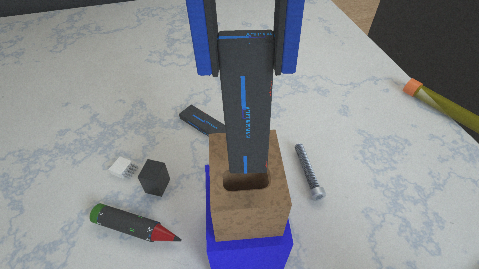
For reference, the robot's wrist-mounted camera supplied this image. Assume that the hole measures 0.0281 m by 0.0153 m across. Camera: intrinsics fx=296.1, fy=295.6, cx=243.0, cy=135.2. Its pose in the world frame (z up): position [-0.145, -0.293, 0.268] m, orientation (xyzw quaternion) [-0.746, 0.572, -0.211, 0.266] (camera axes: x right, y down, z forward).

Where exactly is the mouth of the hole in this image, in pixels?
[245, 177]
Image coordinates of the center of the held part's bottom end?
[248, 167]
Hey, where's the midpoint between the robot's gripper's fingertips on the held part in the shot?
[246, 64]
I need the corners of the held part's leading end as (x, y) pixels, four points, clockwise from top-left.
[230, 163], [265, 162], [266, 172], [230, 173]
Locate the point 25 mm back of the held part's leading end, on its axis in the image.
[247, 138]
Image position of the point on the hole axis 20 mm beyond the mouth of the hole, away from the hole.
[246, 158]
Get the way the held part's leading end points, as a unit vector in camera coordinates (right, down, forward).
[0.02, 0.68, 0.73]
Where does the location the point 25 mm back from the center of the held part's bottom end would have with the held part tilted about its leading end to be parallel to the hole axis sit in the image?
[249, 140]
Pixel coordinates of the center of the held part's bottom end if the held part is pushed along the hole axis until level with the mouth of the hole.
[247, 178]
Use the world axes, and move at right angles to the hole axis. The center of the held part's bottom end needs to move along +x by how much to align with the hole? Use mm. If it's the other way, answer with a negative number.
0.1
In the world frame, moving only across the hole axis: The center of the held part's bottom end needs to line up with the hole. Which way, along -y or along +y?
+y
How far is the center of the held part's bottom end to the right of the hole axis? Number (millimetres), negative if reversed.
1.4
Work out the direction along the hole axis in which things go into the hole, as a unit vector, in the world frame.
[0.00, 0.00, -1.00]
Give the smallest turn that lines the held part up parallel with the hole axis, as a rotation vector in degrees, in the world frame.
[3, -3, 0]
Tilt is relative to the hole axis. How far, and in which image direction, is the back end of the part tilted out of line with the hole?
2° to the left
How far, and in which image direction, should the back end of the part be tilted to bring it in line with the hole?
2° to the right
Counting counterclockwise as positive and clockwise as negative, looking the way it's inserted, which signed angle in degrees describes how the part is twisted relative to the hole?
-5°
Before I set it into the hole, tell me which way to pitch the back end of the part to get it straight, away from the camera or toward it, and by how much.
Toward the camera by 3°
